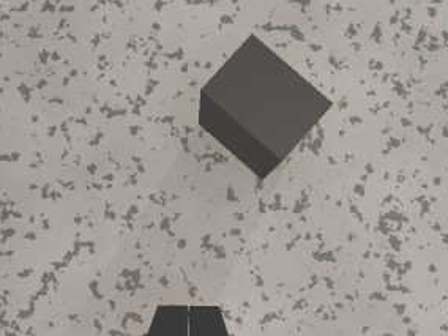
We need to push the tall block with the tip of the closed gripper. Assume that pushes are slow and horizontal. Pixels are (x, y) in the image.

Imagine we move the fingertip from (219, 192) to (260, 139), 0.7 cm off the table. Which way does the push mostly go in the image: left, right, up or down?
up

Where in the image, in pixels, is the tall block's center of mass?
(257, 114)

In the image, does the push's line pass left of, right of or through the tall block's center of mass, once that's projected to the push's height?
Right of it

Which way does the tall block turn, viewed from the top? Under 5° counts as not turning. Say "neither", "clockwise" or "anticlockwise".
anticlockwise
